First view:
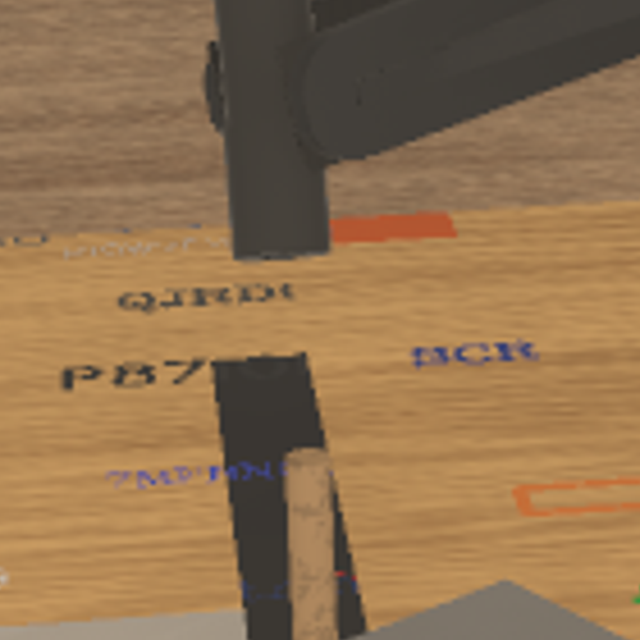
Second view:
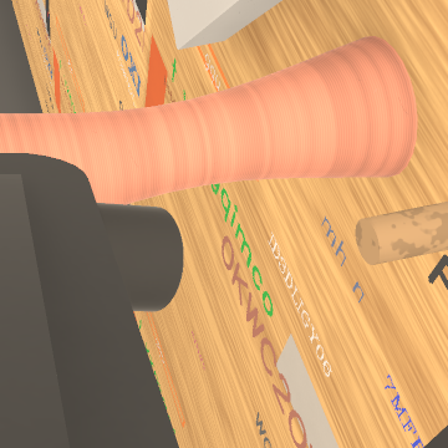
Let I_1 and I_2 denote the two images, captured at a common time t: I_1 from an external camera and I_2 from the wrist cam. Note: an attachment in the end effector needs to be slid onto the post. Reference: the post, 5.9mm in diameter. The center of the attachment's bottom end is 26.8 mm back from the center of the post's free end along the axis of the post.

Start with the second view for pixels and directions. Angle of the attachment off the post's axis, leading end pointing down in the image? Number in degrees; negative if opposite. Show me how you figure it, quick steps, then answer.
Leading end at (155, 259)
10 mm back along its center line: (82, 255)
If it were straight, that would be at (75, 275)
The difference has a component of 16.7 px up in the image
At about 8.38 px/mm, that's 16.7 / 8.38 = 2.0 mm
Its rear end leans asin(2.0 / 10) = 12° that way, so its leading end points down in the image
Answer: 12

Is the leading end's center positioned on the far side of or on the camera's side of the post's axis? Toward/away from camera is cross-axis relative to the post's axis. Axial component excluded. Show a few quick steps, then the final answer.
The second view: leading end at (155, 259), post at (367, 241)
The first view: leading end at (282, 256), post at (307, 457)
Let g be the gap along the axis, d the offset away from the second view's camera, and s the offset downward in the second view
s ≈ -3.1 mm
In the second view it looks 23.6 mm out along the axis: 0.91 g + 0.42 d + 0.01 s = 23.6
In the first view it looks 25.7 mm out along the axis: 0.92 g - 0.36 d - 0.16 s = 25.7
Solving: g = 26.7 mm, d = -1.7 mm
Answer: camera's side

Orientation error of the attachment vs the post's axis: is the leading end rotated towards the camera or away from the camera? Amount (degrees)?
away, 21°
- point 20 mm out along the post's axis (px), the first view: (301, 313)
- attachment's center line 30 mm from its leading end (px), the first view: (264, 23)
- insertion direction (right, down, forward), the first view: [0.03, 0.92, 0.38]
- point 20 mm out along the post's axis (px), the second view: (211, 273)
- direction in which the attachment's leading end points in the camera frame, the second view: [0.93, 0.05, 0.37]
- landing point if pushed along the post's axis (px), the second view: (367, 216)
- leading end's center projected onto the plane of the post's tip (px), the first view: (291, 449)
